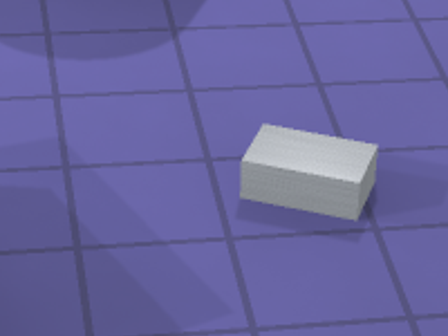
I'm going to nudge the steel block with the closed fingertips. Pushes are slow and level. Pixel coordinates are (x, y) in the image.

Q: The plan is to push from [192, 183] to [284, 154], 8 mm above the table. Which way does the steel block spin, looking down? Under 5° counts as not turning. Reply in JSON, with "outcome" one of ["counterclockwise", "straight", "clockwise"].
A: {"outcome": "clockwise"}
